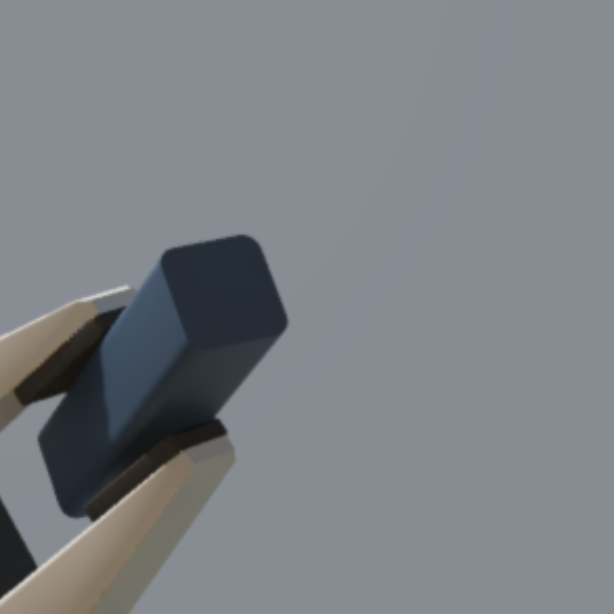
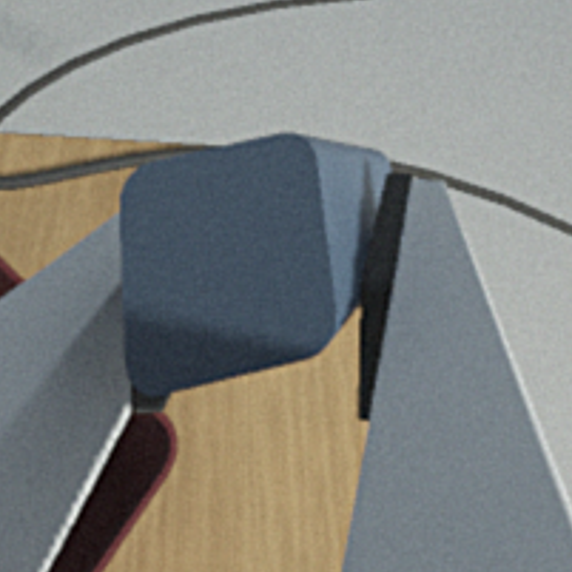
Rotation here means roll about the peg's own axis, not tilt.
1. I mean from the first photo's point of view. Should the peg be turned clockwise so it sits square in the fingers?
no

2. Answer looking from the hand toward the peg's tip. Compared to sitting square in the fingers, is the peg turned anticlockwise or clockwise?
anticlockwise
